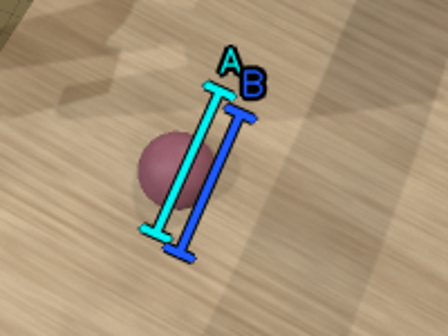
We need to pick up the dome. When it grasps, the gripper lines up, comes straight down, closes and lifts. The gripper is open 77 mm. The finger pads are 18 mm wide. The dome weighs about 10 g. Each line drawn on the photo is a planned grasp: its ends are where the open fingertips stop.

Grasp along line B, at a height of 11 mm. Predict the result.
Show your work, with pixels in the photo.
Open fingertips: (179, 253) and (240, 113)
Way in: clear.
The fingers overlap it by 7 mm from their tips.
They meet a corner or a slope.
That's too steep for friction to hold.
Answer: It slips out as the fingers close.
